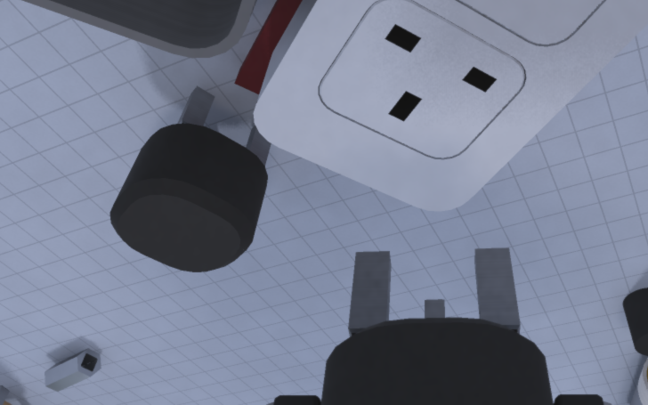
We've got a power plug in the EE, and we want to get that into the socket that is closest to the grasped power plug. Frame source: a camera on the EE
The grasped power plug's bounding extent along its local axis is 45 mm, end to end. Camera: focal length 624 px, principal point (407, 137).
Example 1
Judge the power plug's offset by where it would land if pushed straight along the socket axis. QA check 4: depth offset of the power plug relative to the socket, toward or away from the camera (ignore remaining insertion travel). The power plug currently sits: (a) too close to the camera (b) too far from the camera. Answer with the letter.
b
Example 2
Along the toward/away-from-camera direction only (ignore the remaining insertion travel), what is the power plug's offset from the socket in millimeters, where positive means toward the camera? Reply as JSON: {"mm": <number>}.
{"mm": -10.4}
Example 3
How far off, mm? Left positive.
-2.5 mm
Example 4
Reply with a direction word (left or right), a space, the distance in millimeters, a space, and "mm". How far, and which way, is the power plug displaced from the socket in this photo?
right 2.5 mm
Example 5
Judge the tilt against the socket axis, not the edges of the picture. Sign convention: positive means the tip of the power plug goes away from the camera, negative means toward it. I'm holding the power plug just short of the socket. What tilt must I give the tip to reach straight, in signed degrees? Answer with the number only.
-3
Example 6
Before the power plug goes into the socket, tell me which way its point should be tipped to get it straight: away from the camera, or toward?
Toward
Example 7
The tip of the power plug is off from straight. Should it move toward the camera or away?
toward
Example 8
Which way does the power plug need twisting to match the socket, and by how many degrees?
Clockwise, 35°
